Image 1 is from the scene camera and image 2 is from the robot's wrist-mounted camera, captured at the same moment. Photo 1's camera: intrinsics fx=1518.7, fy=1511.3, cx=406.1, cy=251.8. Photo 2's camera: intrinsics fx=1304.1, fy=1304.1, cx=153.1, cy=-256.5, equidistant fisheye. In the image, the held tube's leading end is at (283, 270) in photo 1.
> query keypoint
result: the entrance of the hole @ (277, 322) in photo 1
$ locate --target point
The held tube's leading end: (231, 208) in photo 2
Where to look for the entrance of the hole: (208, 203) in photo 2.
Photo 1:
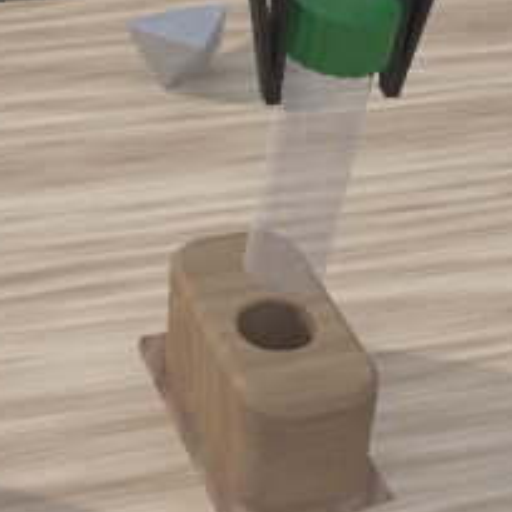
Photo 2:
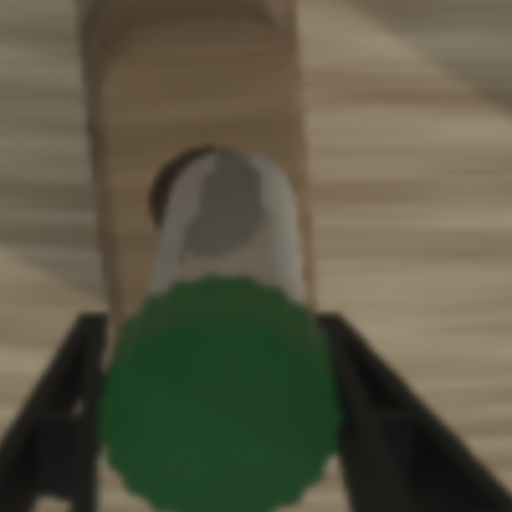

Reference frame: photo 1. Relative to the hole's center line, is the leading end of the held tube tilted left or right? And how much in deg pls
5° left
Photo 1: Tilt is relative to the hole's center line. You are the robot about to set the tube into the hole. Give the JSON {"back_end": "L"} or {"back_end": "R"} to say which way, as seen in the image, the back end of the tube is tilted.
{"back_end": "R"}
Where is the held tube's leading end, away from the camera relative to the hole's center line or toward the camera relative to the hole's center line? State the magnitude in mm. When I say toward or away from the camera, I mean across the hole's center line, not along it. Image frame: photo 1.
7.1 mm toward
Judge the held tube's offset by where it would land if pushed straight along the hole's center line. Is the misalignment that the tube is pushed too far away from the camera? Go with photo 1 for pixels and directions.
No
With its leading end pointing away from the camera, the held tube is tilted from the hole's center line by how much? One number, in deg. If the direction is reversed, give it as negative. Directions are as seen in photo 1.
1
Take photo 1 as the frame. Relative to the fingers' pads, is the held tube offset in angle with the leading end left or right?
Left
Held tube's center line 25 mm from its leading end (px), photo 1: (304, 177)
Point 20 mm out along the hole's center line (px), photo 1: (284, 252)
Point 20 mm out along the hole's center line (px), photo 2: (215, 251)
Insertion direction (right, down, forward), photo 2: [-0.01, 0.00, 1.00]
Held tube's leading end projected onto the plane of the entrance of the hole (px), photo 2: (222, 163)
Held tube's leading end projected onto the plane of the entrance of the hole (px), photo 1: (276, 342)
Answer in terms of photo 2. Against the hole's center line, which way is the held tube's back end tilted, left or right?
Left
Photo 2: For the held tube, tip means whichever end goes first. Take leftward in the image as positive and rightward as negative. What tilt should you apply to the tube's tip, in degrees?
4°
